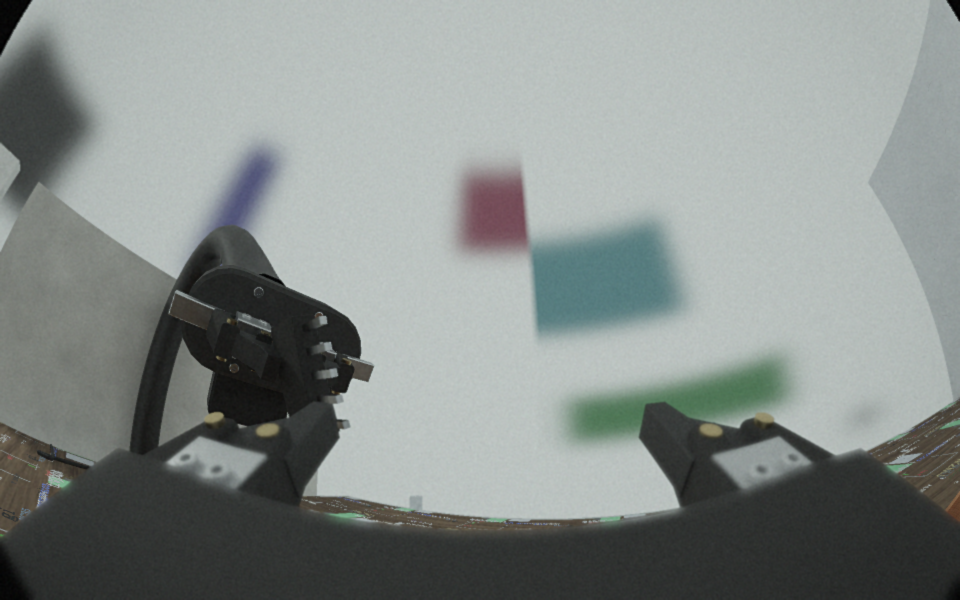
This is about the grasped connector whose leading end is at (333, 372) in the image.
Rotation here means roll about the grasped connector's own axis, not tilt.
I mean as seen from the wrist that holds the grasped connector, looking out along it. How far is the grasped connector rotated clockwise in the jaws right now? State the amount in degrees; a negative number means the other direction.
25.1
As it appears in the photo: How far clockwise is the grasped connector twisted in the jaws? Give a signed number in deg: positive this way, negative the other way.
-25.1
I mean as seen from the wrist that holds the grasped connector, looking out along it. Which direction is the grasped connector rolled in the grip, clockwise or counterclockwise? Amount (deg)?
Clockwise, 25.1 degrees
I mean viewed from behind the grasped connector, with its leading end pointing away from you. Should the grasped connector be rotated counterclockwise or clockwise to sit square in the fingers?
Counterclockwise
